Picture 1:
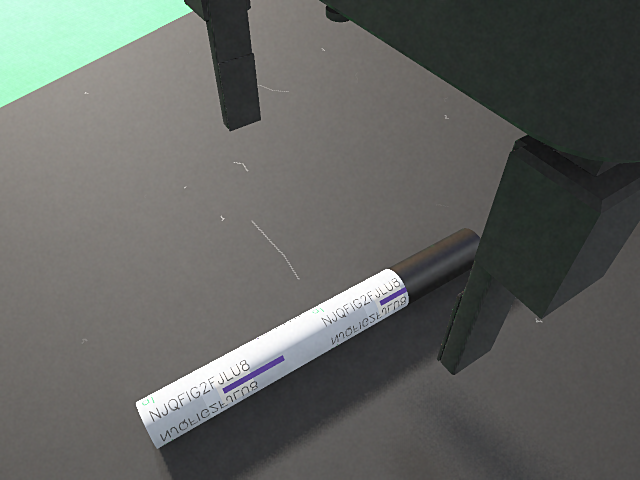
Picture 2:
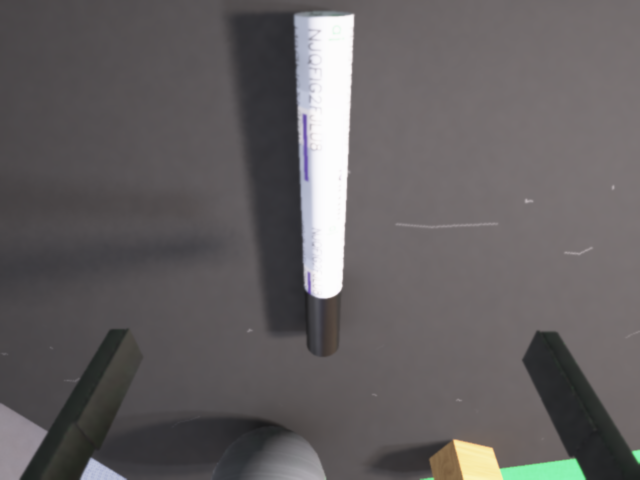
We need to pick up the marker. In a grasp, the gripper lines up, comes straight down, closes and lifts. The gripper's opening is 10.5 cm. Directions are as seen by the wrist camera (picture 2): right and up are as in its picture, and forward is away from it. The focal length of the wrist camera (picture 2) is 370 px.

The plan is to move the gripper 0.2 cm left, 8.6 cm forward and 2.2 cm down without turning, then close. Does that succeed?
Yes.
